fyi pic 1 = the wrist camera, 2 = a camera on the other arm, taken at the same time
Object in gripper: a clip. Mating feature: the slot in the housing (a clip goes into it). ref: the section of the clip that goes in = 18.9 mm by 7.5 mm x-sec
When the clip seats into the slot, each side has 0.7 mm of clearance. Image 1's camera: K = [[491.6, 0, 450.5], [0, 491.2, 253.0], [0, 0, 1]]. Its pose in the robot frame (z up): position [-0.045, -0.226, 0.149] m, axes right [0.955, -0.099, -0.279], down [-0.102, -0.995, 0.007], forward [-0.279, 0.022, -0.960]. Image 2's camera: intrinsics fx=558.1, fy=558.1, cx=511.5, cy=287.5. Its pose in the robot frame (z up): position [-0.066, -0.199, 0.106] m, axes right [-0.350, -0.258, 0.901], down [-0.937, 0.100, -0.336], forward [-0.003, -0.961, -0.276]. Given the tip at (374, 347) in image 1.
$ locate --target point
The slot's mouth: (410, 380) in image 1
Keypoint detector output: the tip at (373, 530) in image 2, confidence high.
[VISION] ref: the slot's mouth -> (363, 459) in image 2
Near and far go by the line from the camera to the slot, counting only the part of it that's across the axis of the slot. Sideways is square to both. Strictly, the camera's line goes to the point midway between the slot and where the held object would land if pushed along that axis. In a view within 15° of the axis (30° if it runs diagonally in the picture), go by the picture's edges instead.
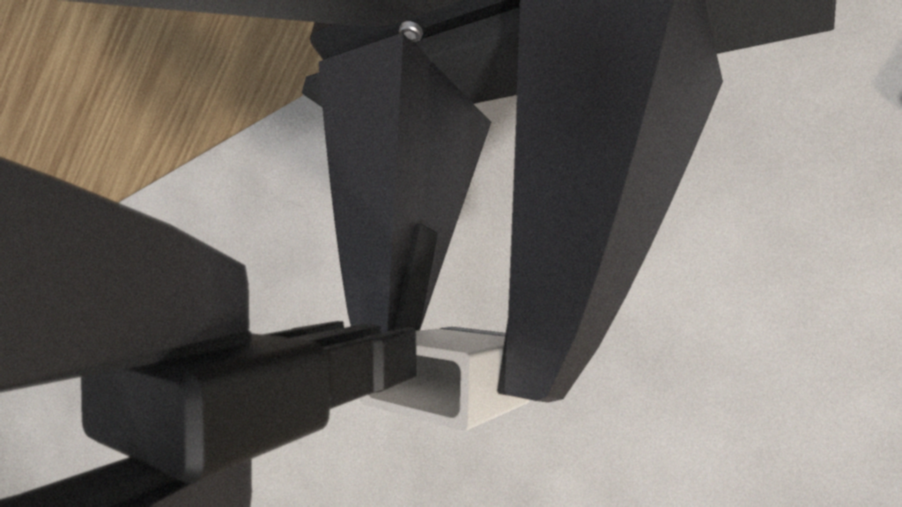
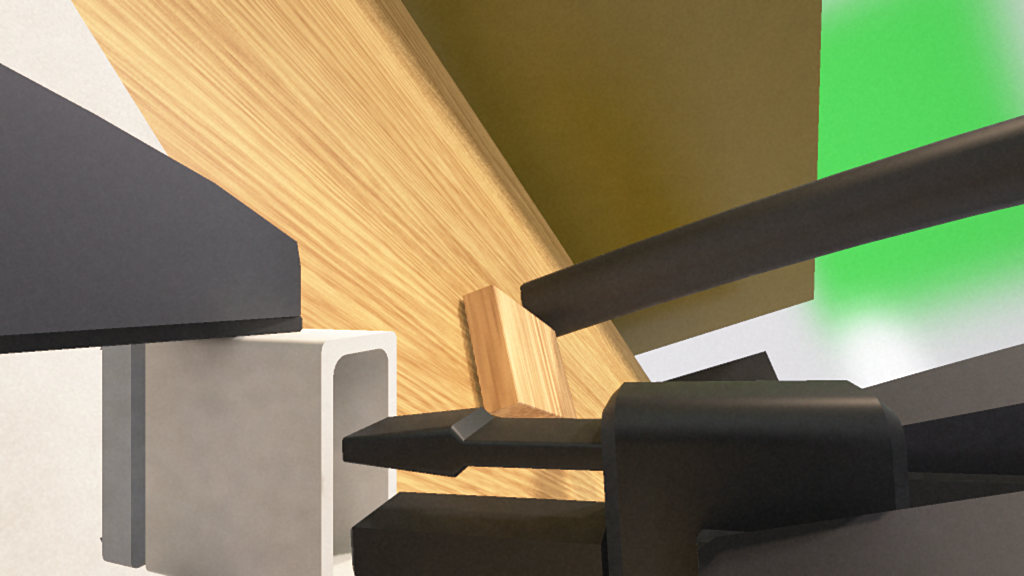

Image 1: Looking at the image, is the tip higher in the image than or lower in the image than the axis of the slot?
Higher
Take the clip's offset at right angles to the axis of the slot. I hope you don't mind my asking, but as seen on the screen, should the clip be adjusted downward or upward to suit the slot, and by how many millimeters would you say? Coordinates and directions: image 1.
Downward, 6 mm
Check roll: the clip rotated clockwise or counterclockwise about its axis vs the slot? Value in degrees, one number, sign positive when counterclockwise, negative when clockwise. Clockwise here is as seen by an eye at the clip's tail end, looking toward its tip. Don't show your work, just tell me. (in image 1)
0
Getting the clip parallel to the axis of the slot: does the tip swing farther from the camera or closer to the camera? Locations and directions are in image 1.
Closer
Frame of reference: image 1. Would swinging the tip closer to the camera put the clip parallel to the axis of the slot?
Yes
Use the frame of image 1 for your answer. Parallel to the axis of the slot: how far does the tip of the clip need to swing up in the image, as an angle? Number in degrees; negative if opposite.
-4
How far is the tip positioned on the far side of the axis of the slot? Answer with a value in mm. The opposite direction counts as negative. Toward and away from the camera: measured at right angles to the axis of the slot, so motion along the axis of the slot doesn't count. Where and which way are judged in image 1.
2
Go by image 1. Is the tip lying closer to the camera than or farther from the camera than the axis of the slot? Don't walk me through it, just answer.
Farther
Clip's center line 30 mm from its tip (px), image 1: (192, 395)
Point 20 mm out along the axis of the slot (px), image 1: (311, 406)
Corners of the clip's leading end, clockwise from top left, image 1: (336, 320), (416, 328), (416, 377), (336, 363)
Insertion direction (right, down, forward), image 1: [0.58, 0.04, 0.81]
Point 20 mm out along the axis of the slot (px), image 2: (571, 484)
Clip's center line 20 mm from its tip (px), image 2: (622, 548)
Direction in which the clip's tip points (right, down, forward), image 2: [-0.96, 0.06, 0.28]
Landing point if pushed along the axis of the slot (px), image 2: (323, 522)
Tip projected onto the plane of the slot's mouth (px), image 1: (394, 343)
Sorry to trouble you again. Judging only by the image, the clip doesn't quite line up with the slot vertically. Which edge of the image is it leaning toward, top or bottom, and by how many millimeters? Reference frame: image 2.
Bottom, 6 mm
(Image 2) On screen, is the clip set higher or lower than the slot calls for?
lower
